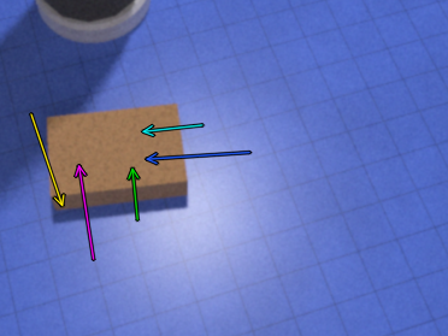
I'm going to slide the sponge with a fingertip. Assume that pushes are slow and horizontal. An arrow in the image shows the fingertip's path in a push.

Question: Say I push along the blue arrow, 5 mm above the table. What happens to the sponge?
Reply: It slides along with almost no turn.

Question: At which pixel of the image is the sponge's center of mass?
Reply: (117, 156)

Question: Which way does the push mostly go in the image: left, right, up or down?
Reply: left
